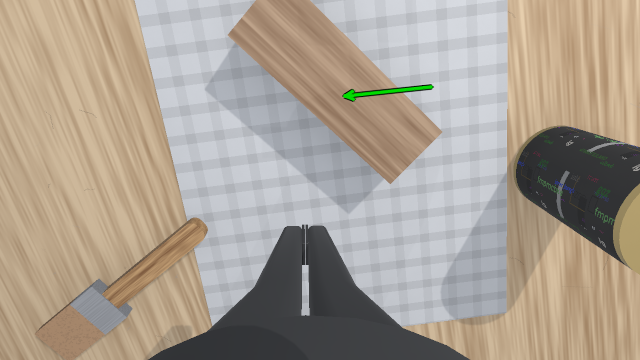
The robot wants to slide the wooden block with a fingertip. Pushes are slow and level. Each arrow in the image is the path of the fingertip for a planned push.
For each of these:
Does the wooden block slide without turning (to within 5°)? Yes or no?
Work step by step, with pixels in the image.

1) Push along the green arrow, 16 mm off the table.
Center of mass: (336, 82)
Path: (431, 86) to (345, 96)
Looking along the push, its line passes 11 mm left of the center of mass.
Pushing on the left turns it clockwise.
Answer: No
